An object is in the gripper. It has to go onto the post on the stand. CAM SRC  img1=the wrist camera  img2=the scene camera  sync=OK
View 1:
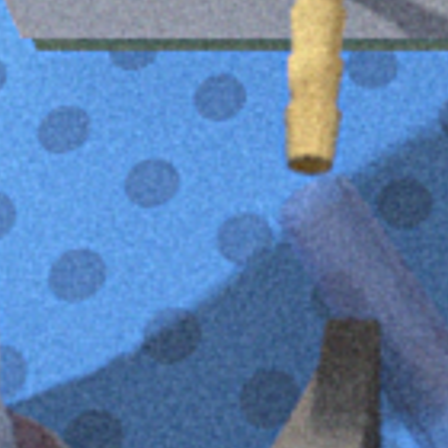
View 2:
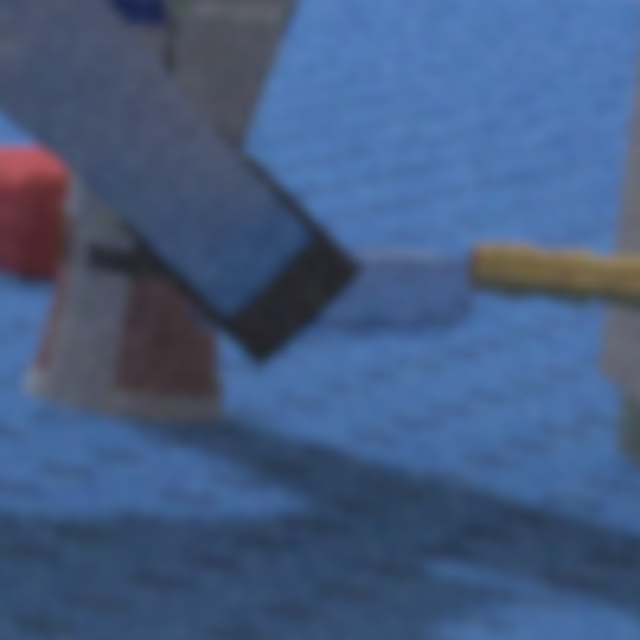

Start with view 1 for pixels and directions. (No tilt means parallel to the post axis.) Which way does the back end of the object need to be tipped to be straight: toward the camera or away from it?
The back end needs to be tipped away from the camera.

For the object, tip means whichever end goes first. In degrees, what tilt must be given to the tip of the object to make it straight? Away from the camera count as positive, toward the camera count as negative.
-5.0°

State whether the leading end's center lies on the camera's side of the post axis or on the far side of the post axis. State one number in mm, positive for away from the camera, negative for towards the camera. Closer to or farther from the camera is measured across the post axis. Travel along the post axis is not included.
4

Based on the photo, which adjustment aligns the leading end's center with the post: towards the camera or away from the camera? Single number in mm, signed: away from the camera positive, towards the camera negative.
-4

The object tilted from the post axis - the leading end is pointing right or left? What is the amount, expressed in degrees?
33.0° left

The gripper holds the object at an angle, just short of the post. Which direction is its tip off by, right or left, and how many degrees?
Left, 33.0 degrees
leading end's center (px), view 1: (312, 200)
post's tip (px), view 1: (309, 165)
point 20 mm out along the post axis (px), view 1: (298, 336)
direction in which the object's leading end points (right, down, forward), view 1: [-0.55, -0.66, 0.51]
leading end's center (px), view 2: (446, 295)
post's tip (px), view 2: (472, 267)
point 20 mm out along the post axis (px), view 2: (303, 249)
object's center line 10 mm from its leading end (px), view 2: (385, 294)
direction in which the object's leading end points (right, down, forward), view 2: [0.84, 0.04, 0.54]
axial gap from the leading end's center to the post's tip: 3 mm
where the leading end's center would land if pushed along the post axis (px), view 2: (468, 297)
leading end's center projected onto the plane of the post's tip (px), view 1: (313, 179)
